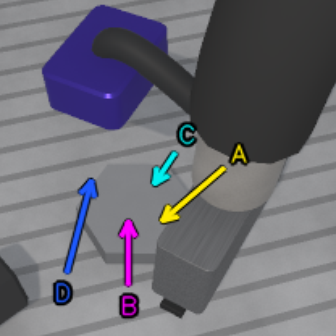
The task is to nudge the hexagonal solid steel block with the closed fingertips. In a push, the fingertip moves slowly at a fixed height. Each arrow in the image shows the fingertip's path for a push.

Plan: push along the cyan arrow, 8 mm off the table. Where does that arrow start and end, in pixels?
From [174, 153] to [154, 183]

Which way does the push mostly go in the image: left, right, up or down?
down

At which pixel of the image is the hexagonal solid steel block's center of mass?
[136, 213]

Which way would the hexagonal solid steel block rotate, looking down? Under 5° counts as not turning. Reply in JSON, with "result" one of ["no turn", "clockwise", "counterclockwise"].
{"result": "no turn"}
